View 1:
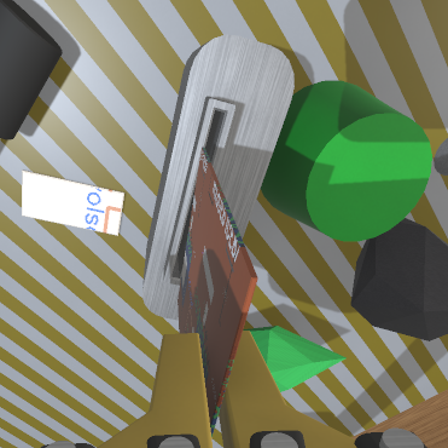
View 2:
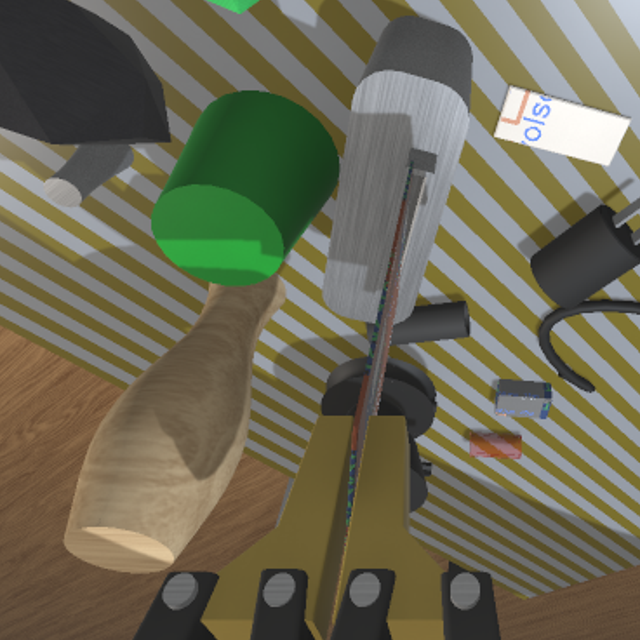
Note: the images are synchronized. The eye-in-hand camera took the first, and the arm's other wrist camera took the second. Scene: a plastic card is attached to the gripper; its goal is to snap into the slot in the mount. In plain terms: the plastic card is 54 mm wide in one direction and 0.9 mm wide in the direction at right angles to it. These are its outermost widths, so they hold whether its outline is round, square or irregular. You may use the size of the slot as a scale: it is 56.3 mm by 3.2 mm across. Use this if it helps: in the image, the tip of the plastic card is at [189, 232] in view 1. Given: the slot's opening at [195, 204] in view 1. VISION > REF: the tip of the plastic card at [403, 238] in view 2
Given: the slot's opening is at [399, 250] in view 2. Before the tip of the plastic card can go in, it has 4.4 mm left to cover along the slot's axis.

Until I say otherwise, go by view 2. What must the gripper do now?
Twist the plastic card 6.2° clockwise, as seen from its back end. Move the plastic card 8.4 mm further from the camera. Then guide it straight in.
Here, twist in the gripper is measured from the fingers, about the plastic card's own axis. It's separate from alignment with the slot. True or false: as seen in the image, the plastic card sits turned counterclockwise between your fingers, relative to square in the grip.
False
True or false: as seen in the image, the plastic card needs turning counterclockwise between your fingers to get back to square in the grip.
True
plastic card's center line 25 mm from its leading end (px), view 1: [193, 264]
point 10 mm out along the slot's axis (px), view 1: [197, 213]
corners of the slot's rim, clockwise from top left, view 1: [215, 110], [225, 112], [179, 279], [171, 277]
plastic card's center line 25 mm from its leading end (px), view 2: [392, 293]
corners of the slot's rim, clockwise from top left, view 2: [413, 176], [424, 179], [388, 311], [379, 310]
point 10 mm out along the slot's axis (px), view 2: [395, 271]
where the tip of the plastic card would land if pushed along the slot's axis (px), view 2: [405, 230]
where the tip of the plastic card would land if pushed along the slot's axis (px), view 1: [188, 228]
